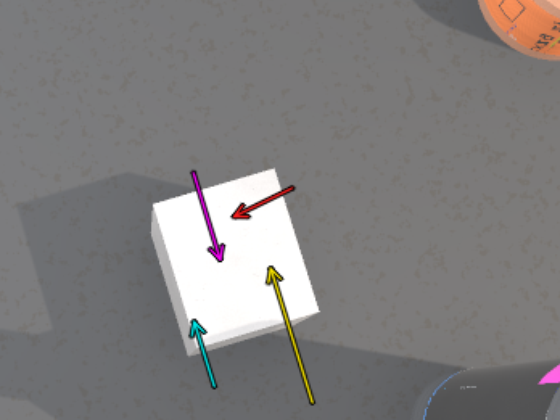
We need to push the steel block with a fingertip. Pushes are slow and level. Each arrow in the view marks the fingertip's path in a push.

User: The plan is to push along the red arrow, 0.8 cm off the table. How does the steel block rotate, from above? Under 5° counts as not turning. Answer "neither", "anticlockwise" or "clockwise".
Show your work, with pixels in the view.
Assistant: The push goes from (292, 188) to (234, 216).
In the view, it goes mostly left.
The center of mass is at (228, 269). Projected to the push's height, it's at (223, 276).
The push's line passes above the center of mass.
Pushing left, above the center of mass, turns it counterclockwise.
Answer: anticlockwise
